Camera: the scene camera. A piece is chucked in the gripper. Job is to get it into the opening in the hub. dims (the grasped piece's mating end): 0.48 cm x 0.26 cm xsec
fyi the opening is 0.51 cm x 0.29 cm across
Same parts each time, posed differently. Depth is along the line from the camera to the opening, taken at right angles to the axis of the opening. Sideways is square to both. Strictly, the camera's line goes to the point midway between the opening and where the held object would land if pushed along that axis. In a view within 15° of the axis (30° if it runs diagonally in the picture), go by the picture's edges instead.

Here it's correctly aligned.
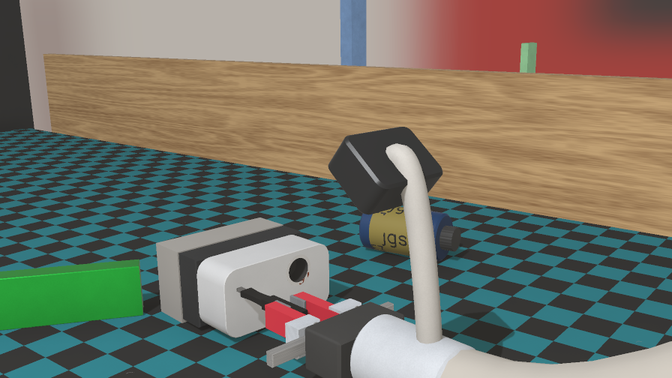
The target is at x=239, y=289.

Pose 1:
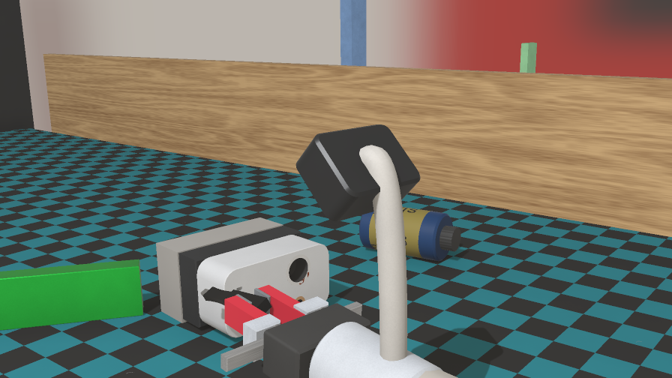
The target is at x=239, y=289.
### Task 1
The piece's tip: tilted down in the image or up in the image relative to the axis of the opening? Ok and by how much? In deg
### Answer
Down, 6.3°
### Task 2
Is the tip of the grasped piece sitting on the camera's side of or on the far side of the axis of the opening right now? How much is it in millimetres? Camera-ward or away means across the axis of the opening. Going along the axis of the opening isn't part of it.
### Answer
Camera's side, 30 mm
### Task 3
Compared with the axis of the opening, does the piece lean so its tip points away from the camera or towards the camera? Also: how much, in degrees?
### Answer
Away, 4.3°

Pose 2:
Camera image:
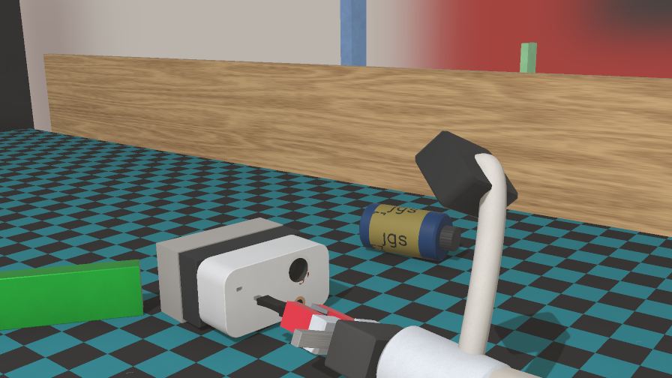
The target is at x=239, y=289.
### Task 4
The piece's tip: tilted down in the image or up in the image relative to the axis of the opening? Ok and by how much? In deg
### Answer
Down, 2.0°
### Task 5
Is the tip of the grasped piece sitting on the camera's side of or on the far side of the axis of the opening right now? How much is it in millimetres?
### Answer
Camera's side, 3 mm
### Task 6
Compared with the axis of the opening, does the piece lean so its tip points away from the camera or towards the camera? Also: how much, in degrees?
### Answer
Away, 2.4°

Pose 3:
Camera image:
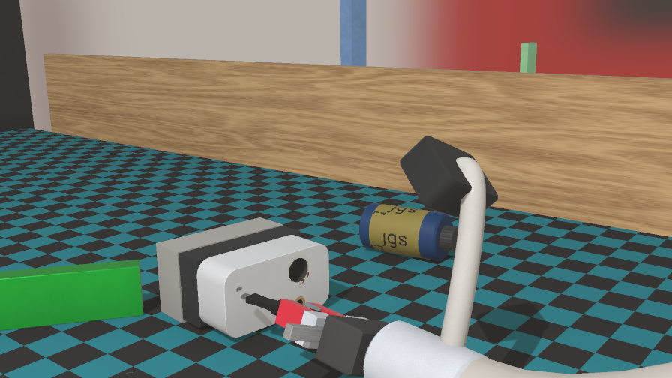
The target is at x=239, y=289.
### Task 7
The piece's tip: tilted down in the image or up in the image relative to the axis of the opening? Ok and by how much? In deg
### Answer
Down, 4.6°
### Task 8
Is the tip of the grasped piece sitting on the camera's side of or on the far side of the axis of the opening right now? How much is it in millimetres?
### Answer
Far side, 2 mm
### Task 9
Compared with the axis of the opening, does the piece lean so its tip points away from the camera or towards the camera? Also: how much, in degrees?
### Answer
Towards, 6.2°

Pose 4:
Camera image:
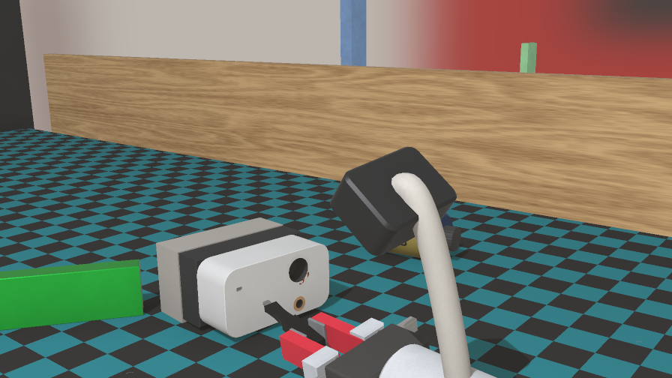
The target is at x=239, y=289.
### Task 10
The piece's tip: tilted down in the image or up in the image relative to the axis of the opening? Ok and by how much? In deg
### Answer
Up, 9.6°
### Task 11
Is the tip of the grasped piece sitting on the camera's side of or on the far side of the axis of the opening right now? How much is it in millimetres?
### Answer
Far side, 1 mm
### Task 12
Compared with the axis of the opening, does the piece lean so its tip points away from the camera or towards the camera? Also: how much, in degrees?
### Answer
Away, 4.7°

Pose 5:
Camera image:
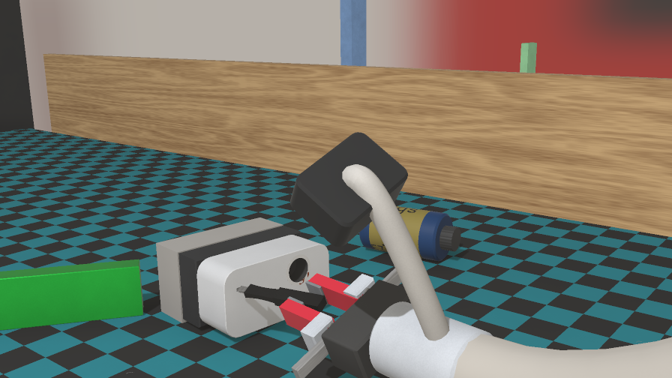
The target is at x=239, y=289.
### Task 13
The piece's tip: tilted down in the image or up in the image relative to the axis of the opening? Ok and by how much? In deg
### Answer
Down, 10.9°
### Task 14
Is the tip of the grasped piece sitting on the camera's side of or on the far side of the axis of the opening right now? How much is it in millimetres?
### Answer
Camera's side, 2 mm
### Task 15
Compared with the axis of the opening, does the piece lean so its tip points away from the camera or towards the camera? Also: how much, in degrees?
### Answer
Towards, 14.6°

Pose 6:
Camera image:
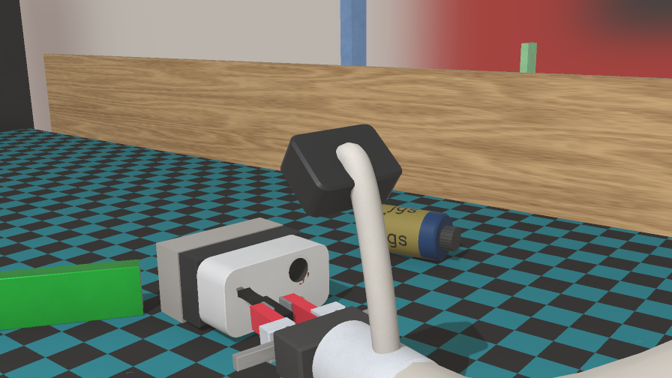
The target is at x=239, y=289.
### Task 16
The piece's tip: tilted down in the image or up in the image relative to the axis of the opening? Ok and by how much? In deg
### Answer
Up, 4.5°
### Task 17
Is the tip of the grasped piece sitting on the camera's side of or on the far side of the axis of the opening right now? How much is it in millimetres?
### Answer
Camera's side, 2 mm
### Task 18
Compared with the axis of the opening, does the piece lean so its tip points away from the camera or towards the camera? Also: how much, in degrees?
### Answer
Away, 8.7°

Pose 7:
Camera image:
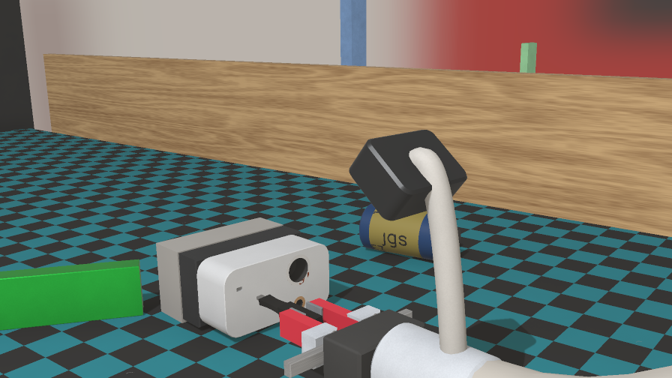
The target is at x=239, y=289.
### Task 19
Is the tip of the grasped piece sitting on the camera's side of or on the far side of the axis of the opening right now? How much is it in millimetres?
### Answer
Far side, 5 mm
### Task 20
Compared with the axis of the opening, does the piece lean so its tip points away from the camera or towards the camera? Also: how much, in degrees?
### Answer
Away, 5.6°
